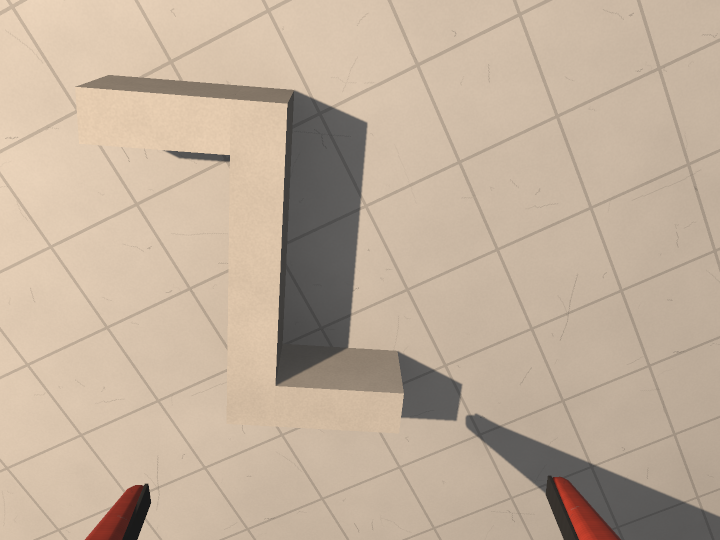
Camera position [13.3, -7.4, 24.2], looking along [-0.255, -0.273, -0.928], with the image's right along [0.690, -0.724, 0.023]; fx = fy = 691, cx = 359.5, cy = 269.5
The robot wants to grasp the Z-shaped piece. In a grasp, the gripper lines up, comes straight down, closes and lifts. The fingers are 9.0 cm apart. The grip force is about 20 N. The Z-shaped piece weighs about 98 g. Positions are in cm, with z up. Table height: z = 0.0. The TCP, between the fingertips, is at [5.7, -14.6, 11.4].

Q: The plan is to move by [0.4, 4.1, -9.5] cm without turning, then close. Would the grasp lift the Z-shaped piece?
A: Yes.
